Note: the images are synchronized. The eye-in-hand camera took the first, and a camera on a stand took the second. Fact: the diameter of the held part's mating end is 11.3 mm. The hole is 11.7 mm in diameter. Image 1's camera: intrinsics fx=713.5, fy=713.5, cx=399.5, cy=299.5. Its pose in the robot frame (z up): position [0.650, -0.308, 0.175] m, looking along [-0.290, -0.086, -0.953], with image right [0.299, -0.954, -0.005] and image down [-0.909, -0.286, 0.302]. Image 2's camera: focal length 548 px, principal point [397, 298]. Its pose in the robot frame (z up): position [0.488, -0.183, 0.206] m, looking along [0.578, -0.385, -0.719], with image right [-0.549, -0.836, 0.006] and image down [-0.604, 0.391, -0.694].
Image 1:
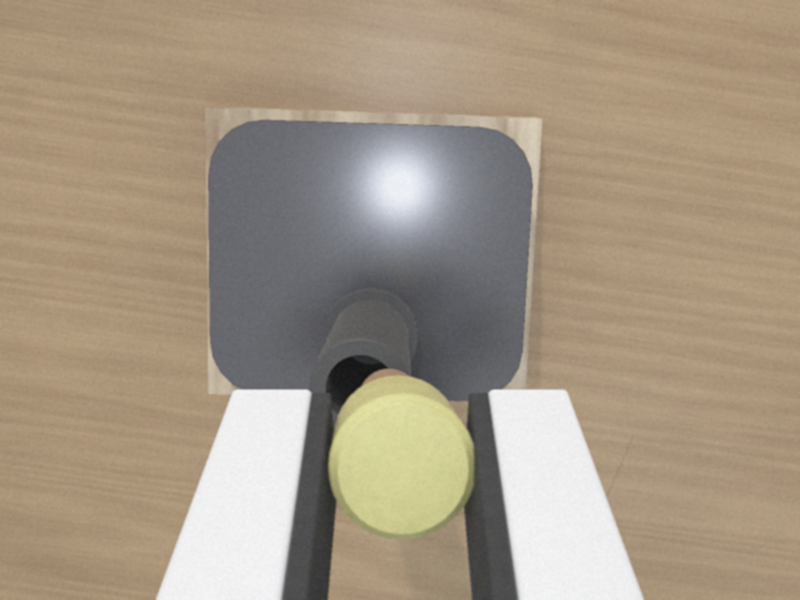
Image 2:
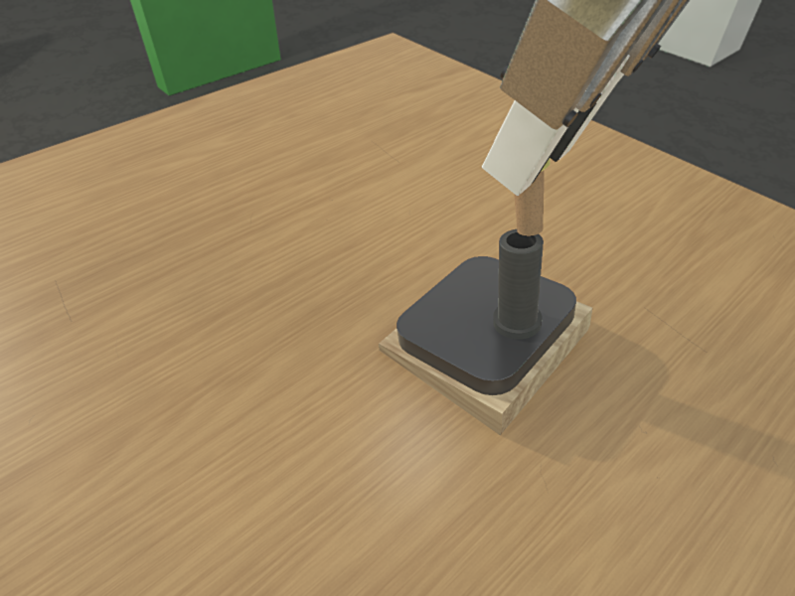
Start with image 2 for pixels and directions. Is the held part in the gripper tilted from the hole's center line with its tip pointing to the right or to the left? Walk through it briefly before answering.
Tip at [529, 229]
10 mm back along its center line: [529, 206]
If it were straight, that would be at [531, 207]
The difference has a component of 2.1 px to the left
At about 2.67 px/mm, that's 2.1 / 2.67 = 0.8 mm
Its back end leans asin(0.8 / 10) = 5° that way, so its tip points to the right
Answer: right
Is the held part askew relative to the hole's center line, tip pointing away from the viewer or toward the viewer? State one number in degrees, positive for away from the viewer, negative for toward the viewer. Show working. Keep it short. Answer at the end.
Tip at [529, 229]
10 mm back along its center line: [529, 206]
If it were straight, that would be at [531, 207]
The difference has a component of 1.4 px away from the viewer
At about 1.38 px/mm, that's 1.4 / 1.38 = 1.0 mm
Its back end leans asin(1.0 / 10) = 6° that way, so its tip points toward the viewer
Answer: -6
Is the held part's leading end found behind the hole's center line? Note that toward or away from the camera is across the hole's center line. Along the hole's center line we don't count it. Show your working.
Image 2: tip at [529, 229], hole at [521, 240]
Image 1: tip at [389, 399], hole at [360, 388]
Let g be the gap along the axis, d the offset away from image 2's camera, and s the offset to the right in image 2
s ≈ 3.2 mm
In image 2 it looks 4.2 mm out along the axis: 0.82 g + 0.57 d = 4.2
In image 1 it looks 0.8 mm out along the axis: 0.28 g - 0.6 d + 0.74 s = 0.8
Solving: g = 2.5 mm, d = 3.8 mm
Answer: yes
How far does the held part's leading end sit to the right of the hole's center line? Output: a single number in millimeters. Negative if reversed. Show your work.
Tip at [529, 229], hole at [521, 240]
Gap along the axis ≈ 2.5 mm
Pushed straight in, it lands at [529, 234]
Its miss has a component of 8.2 px to the right
Scale that way ≈ 2.58 px/mm
Offset = 8.2 / 2.58 = 3.2 mm
Answer: 3.2
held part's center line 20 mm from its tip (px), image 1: [394, 426]
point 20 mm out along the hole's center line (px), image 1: [352, 429]
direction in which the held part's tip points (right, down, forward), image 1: [-0.05, -0.04, 1.00]
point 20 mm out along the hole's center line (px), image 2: [523, 195]
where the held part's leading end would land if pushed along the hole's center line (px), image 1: [389, 394]
